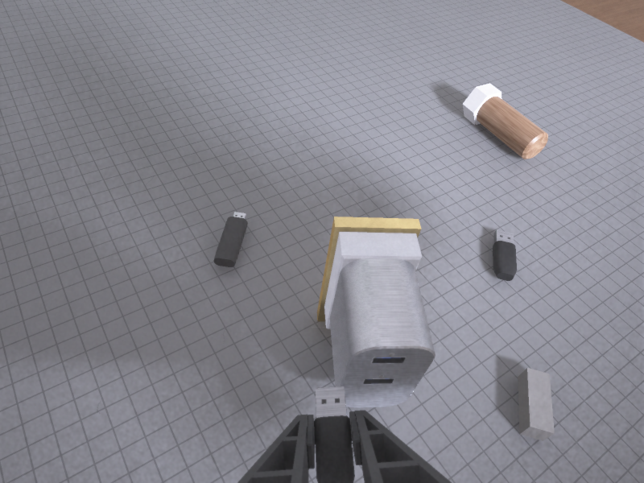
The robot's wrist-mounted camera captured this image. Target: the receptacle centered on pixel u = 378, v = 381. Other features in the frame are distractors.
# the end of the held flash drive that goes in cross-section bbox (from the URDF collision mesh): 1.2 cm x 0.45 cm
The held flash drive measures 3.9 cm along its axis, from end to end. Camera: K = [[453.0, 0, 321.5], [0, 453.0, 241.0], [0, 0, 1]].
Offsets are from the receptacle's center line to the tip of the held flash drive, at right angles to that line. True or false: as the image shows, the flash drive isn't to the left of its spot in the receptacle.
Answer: False
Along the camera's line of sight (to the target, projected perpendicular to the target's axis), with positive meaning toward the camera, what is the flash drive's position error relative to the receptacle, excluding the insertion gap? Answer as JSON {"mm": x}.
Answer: {"mm": 2.3}
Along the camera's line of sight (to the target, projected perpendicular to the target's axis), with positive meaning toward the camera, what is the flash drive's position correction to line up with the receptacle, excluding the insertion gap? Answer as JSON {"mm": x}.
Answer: {"mm": -2.3}
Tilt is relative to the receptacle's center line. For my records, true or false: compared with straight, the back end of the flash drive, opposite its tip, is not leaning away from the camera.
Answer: False
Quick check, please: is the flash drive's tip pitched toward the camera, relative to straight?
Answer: Yes
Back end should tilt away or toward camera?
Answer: toward
